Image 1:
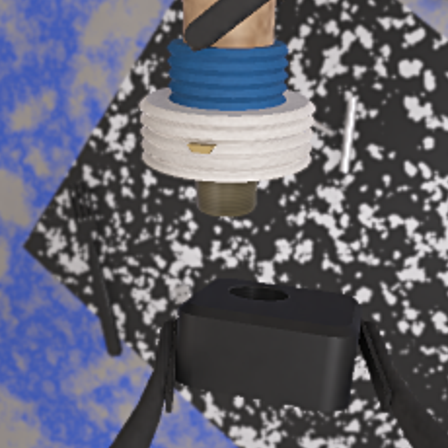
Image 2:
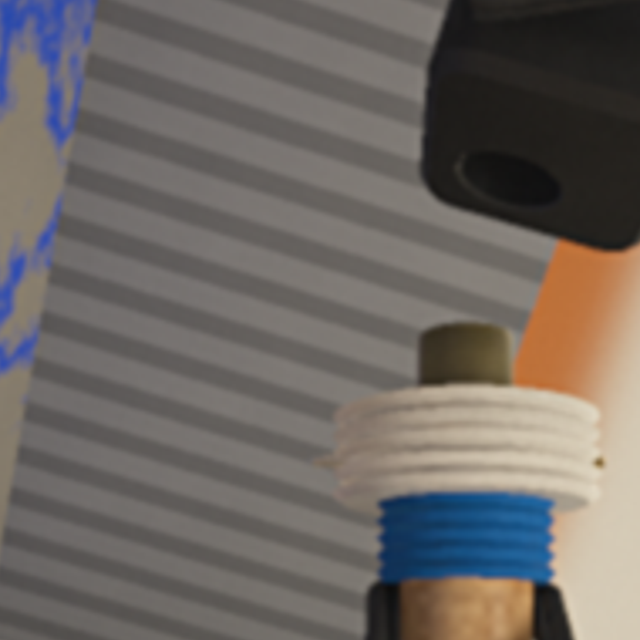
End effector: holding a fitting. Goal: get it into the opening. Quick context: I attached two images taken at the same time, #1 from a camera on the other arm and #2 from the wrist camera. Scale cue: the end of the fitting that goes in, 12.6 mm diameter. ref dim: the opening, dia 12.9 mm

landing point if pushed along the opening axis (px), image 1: [219, 287]
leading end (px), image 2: [465, 336]
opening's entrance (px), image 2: [509, 182]
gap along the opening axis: 18 mm
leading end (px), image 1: [226, 206]
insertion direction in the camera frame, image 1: [-0.09, 0.97, 0.23]
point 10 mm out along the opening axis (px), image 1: [263, 246]
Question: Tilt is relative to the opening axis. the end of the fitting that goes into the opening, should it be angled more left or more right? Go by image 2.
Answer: right
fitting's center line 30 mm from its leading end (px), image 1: [228, 52]
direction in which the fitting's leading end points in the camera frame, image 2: [0.01, -0.99, 0.14]
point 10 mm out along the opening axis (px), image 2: [486, 257]
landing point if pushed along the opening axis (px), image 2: [503, 213]
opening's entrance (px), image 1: [258, 292]
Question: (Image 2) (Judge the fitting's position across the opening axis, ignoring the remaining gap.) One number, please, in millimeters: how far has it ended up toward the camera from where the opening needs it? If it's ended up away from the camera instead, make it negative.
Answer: -9 mm
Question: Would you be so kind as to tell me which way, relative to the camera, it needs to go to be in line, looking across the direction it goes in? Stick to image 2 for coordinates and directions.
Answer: Toward the camera
